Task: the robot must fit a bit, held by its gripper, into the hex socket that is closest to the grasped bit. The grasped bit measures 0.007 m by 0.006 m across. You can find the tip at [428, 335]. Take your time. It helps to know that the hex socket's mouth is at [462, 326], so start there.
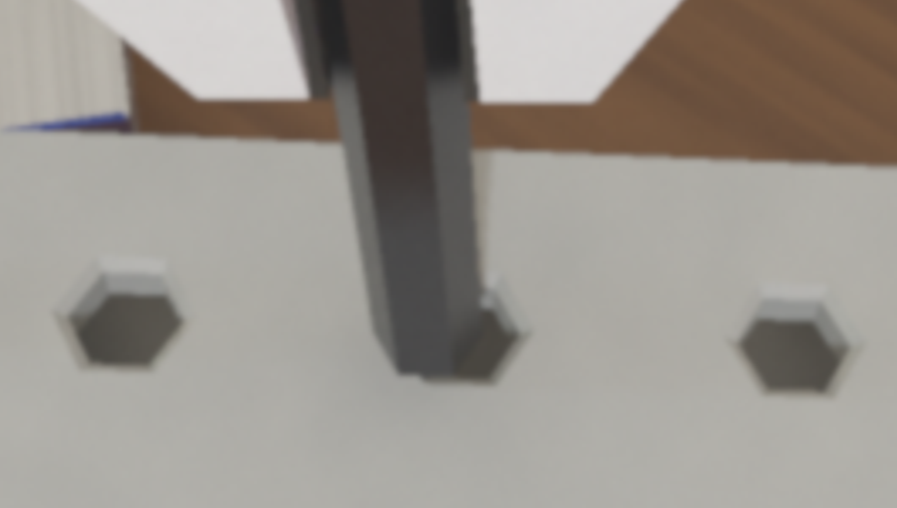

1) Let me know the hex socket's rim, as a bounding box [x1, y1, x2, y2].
[407, 280, 517, 374]
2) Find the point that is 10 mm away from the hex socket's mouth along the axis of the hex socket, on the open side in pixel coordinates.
[464, 257]
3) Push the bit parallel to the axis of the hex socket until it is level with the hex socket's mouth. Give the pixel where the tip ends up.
[428, 344]
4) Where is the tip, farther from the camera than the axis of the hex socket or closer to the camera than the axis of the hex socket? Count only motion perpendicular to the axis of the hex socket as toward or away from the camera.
closer
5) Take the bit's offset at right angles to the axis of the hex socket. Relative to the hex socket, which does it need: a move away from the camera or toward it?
away
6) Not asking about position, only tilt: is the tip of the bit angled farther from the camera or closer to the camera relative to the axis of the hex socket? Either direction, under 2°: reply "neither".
neither
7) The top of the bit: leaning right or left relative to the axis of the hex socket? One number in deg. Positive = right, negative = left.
-3
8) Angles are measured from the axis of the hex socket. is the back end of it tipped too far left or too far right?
left
